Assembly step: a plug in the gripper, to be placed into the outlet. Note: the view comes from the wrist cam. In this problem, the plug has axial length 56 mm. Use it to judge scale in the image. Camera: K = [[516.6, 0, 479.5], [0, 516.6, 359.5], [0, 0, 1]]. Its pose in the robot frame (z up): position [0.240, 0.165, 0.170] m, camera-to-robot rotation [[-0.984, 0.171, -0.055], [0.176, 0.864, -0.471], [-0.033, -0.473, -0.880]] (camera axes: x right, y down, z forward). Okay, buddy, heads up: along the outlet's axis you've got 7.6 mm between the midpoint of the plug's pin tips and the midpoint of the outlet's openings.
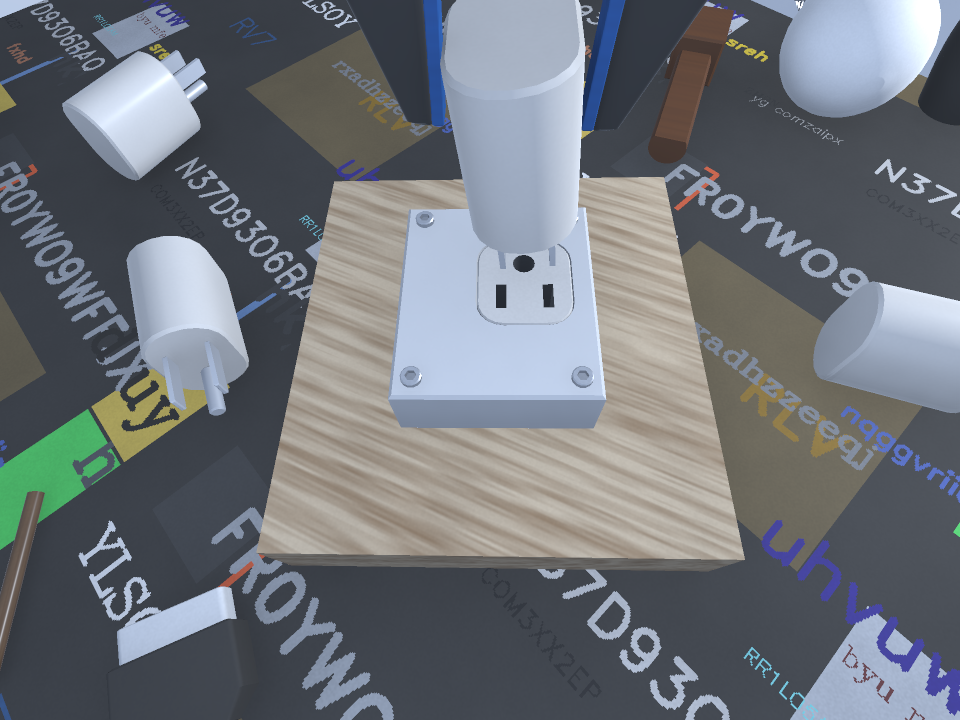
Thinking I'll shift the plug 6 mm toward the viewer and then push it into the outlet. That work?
Not yet. Tilt the plug's tail end 6° to the right, pivoting on its tip. Then make that move, and guide it straight in.
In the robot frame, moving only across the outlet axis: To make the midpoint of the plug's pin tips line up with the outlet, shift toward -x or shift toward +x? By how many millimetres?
2 mm +x
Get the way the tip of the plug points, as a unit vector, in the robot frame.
[-0.09, 0.03, -1.00]
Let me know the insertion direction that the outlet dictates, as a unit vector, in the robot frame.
[0.00, 0.00, -1.00]
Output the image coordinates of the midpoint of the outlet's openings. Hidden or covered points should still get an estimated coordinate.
(524, 280)
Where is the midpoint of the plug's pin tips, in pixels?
(527, 243)
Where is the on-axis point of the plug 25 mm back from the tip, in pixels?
(521, 169)
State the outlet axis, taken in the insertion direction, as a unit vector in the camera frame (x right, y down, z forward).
[0.03, 0.47, 0.88]
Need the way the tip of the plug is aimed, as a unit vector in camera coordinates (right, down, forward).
[0.13, 0.48, 0.87]
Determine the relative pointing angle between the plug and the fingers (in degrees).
9
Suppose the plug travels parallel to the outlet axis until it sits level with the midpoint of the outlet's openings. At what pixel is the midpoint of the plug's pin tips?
(525, 262)
